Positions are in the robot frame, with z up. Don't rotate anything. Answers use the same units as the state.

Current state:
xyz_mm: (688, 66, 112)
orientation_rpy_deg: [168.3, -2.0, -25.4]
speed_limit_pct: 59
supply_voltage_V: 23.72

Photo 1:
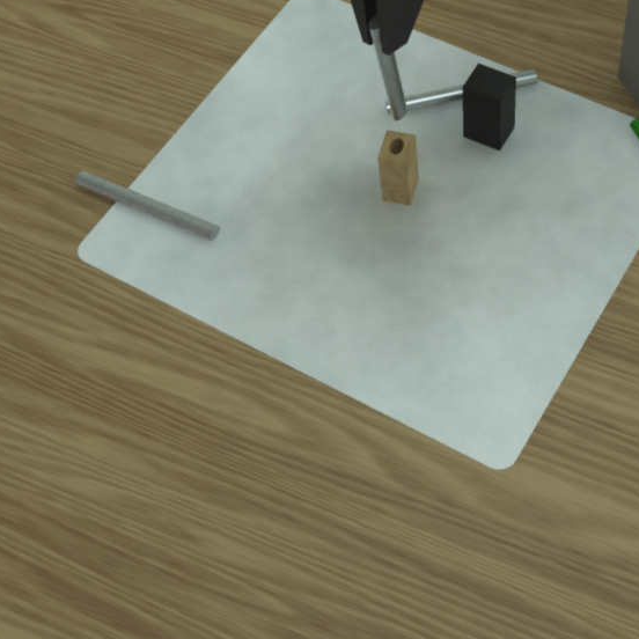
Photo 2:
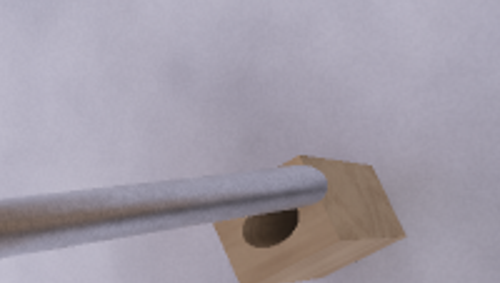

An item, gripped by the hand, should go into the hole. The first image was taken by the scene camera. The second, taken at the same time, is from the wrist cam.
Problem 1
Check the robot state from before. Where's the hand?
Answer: (688, 66, 112)
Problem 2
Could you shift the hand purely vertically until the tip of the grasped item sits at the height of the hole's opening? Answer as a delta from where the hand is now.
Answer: (0, 0, -12)
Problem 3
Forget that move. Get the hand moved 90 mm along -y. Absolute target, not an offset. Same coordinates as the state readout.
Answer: (688, -24, 112)
